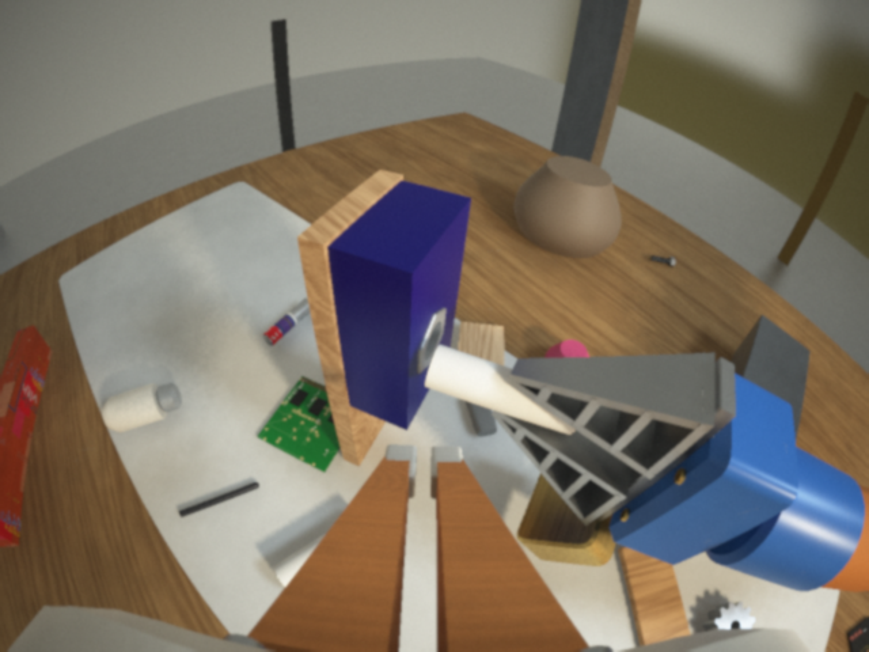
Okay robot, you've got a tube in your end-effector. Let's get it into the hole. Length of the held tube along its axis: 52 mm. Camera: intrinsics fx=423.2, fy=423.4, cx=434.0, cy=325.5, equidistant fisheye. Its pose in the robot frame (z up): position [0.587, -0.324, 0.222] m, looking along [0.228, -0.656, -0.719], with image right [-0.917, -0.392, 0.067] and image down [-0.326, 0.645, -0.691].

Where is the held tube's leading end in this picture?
(432, 365)
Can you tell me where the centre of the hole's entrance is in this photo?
(433, 340)
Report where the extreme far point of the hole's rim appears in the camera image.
(437, 342)
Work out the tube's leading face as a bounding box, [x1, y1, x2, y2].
[424, 344, 440, 386]
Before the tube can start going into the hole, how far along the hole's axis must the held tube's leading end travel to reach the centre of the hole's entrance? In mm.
6.2 mm
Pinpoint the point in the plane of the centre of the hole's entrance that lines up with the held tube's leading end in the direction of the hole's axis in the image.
(415, 359)
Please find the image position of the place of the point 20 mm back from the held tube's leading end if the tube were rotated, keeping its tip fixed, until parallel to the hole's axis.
(488, 386)
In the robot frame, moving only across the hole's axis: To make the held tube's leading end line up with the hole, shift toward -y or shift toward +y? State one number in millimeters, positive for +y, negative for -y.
-16.2
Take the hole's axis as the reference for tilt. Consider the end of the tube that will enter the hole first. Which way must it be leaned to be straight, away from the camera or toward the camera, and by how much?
Away from the camera, 6°
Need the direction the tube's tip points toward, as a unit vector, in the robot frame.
[0.99, 0.09, 0.07]
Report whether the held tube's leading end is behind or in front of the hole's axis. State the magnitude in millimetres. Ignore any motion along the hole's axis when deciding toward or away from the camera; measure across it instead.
Unclear from this view: somewhere between 22.0 mm in front and 12.0 mm in front. I'd look again from closer, or from another side.
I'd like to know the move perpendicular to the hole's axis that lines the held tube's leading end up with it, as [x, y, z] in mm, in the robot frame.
[0.0, -16.2, -6.8]
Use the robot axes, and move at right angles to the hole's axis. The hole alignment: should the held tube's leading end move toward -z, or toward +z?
-z
